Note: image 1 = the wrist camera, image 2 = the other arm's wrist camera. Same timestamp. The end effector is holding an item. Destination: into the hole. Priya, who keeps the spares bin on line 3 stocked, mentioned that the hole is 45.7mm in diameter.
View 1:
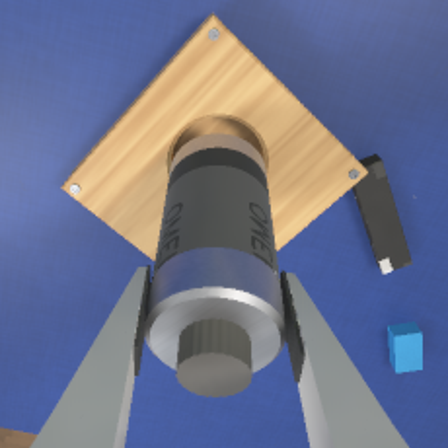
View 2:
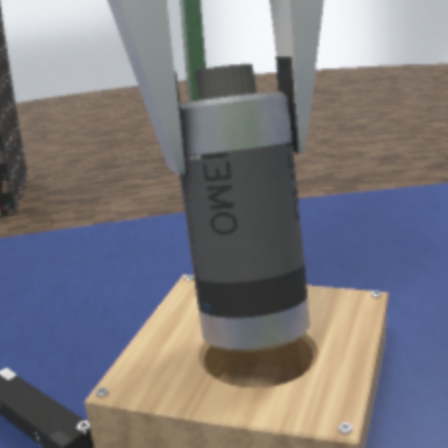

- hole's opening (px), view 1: (217, 164)
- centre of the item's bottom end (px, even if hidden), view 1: (217, 173)
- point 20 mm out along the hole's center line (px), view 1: (219, 179)
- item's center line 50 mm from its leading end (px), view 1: (216, 244)
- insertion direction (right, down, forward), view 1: [0.02, -0.41, 0.91]
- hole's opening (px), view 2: (258, 352)
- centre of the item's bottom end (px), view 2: (256, 333)
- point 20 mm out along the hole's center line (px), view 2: (256, 310)
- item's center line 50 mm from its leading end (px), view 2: (242, 212)
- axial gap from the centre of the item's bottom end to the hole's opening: 8.6 mm
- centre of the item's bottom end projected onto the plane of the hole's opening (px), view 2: (257, 350)
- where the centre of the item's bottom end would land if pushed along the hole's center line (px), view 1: (217, 167)

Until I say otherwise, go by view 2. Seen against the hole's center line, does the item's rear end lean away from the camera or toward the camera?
away

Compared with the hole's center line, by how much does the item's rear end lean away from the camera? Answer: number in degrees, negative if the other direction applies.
12

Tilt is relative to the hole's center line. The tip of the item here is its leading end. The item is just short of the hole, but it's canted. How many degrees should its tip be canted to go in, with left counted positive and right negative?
+4°

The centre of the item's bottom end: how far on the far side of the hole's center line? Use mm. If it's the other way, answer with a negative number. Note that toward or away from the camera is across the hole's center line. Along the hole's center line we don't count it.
1.4

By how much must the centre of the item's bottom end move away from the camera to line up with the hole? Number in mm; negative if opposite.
-1.4

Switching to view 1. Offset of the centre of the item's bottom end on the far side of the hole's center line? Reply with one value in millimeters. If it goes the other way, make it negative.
1.4

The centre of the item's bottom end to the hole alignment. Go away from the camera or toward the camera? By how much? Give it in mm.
toward, 1.4 mm

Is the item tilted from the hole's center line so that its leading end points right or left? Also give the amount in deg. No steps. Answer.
right, 3°
